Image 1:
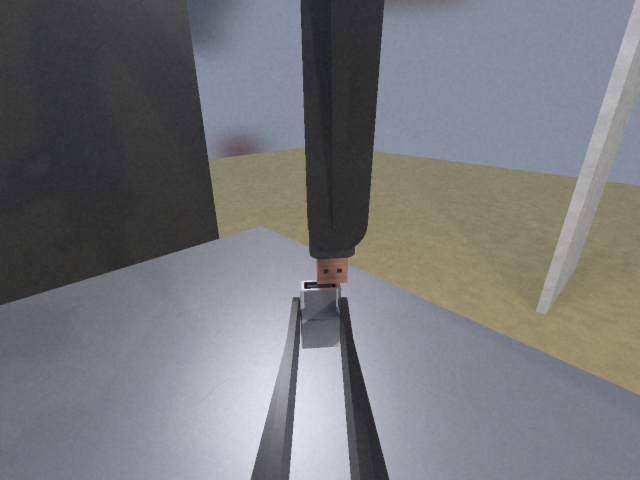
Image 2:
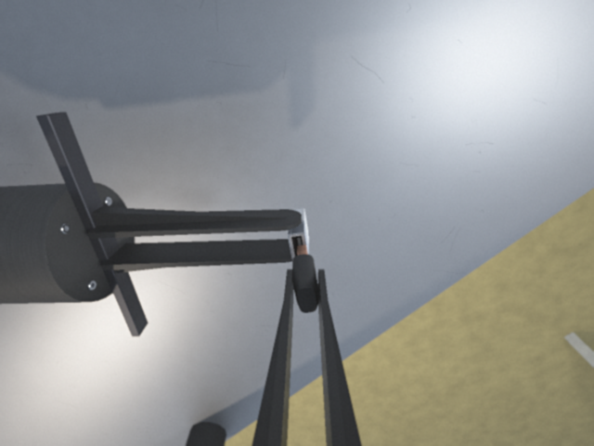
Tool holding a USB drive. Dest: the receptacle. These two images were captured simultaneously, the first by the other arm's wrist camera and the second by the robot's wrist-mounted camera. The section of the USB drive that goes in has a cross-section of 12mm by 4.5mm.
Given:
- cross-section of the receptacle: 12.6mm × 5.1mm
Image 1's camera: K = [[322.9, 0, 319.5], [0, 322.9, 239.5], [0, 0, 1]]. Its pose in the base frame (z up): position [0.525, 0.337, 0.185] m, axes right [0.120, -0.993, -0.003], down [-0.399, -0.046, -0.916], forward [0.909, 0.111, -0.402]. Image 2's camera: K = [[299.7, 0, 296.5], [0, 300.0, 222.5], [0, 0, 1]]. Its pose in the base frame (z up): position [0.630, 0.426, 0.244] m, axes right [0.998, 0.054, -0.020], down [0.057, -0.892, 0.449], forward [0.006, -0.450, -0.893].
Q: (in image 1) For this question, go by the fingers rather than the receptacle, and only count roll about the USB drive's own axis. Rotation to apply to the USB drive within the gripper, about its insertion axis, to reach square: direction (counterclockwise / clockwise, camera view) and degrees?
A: clockwise, 8.3°

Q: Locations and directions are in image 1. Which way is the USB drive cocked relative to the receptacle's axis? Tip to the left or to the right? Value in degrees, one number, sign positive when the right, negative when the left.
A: 0.5

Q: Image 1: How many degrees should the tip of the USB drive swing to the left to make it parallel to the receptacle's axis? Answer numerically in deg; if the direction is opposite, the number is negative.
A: 0.5

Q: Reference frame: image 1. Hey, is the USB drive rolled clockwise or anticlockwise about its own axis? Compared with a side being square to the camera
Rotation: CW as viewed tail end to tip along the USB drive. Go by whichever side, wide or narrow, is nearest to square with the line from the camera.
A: Anticlockwise

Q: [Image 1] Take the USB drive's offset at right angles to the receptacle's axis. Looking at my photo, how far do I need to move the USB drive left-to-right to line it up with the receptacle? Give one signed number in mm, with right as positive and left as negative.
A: -4.7 mm

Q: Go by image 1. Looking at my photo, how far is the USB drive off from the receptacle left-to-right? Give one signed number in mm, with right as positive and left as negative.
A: +4.7 mm

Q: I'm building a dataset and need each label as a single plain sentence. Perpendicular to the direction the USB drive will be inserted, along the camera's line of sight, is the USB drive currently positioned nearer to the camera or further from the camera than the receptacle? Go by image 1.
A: It is positioned further from the camera.

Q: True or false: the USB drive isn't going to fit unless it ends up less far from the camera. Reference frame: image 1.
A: True

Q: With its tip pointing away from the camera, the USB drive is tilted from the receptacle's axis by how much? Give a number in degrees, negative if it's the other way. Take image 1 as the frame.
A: -2.4
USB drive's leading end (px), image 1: x=331, y=281
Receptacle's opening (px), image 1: x=319, y=284
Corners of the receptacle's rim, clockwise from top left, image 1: x=303, y=282, x=335, y=280, x=336, y=287, x=304, y=289
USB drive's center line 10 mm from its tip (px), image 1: x=331, y=258
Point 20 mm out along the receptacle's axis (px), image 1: x=319, y=238
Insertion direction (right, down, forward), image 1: [0.00, 0.92, 0.40]
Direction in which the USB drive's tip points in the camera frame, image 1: [0.01, 0.93, 0.36]
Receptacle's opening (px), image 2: x=298, y=247
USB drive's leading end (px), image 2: x=303, y=255
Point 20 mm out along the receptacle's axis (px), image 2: x=297, y=271
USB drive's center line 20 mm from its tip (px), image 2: x=305, y=280
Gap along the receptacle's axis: 0.0003 m
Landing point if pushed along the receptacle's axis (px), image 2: x=303, y=255
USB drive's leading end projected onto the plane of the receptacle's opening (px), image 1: x=331, y=281
